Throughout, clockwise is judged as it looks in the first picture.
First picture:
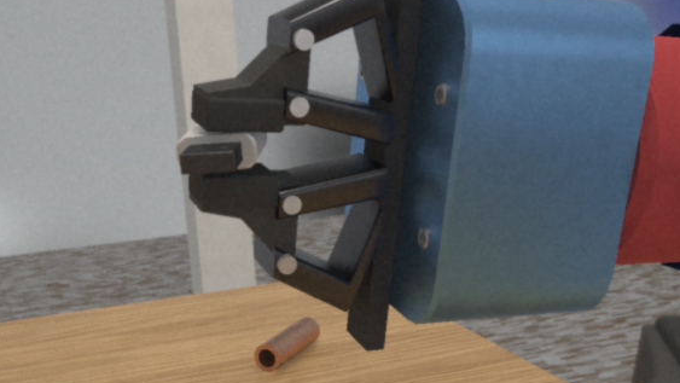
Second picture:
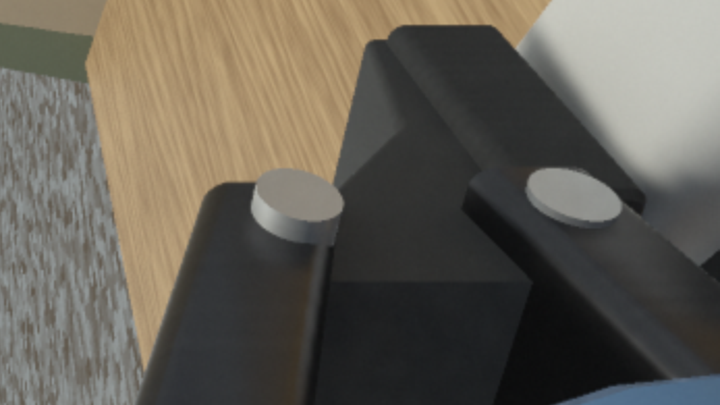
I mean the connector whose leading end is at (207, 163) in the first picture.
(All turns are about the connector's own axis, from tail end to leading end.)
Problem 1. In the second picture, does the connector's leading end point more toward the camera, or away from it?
away
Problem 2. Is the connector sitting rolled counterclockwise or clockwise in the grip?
counterclockwise
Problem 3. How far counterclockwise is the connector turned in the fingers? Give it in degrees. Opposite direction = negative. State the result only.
9
